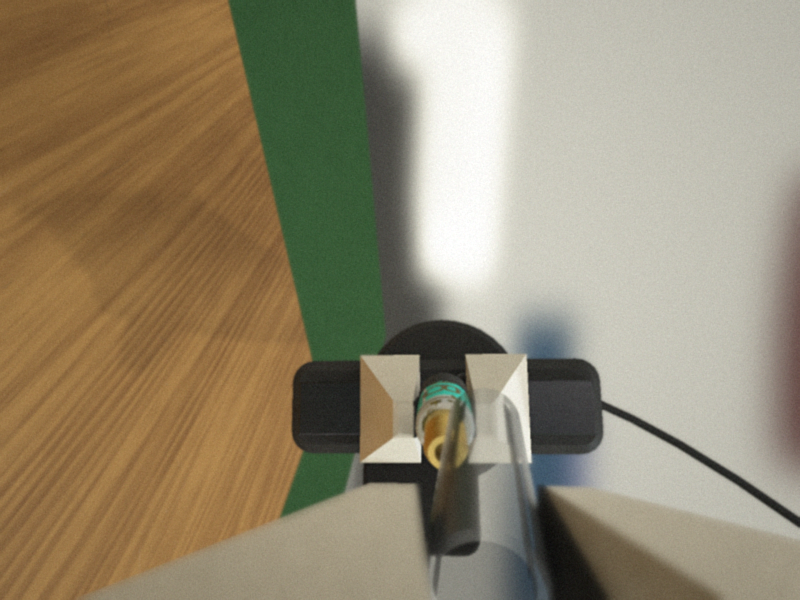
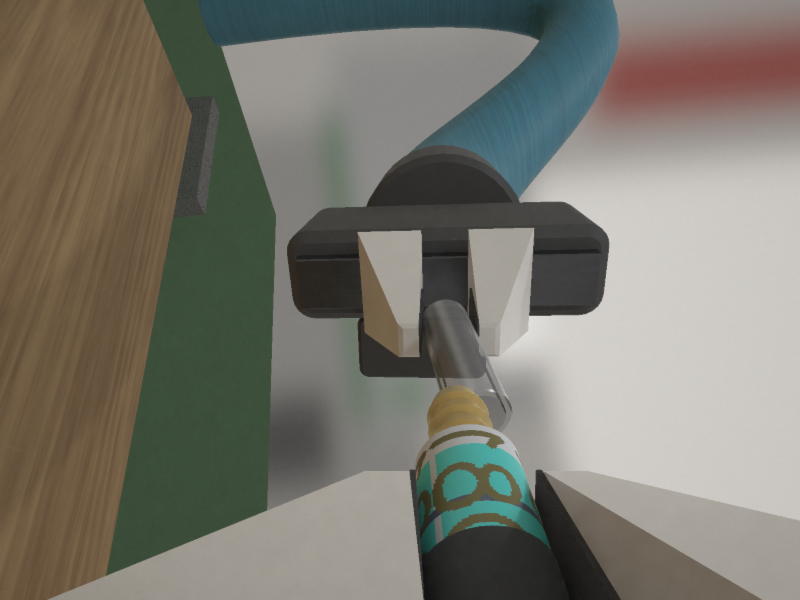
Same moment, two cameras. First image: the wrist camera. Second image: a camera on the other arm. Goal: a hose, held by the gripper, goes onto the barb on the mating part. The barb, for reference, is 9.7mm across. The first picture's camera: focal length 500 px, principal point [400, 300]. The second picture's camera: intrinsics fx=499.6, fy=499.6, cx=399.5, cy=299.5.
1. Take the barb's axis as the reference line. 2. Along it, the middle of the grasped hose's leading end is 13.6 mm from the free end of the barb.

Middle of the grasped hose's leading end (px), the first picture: [483, 421]
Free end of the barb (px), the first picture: [445, 453]
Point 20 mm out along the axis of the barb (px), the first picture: [447, 499]
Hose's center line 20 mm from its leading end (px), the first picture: [484, 476]
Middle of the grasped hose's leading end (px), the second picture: [480, 417]
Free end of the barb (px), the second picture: [455, 405]
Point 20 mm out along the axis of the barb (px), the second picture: [445, 349]
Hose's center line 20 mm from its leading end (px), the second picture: [460, 363]
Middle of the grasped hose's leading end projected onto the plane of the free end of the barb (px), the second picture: [492, 463]
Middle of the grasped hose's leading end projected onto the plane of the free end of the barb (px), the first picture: [477, 399]
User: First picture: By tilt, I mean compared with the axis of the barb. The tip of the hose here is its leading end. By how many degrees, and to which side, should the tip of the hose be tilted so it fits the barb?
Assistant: 5° to the left
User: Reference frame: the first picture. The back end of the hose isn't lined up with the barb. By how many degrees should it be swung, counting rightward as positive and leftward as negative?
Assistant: +5°
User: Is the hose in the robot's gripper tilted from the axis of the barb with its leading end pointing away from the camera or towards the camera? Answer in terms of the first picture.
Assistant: Towards
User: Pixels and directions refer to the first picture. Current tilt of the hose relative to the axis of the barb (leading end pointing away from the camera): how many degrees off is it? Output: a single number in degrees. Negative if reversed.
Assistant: -3
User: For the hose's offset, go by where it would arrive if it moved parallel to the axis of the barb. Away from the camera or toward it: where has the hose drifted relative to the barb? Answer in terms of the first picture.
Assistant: Toward it
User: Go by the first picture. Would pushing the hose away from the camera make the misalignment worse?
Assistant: No
